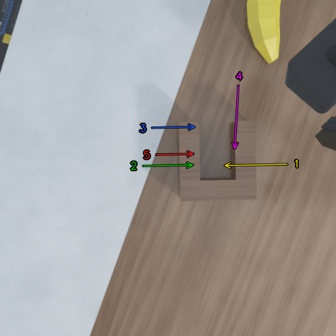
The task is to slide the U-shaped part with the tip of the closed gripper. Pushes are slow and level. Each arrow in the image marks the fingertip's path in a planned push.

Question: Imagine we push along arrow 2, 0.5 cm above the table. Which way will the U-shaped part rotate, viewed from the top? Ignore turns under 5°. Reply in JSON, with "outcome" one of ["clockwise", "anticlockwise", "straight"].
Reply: {"outcome": "straight"}
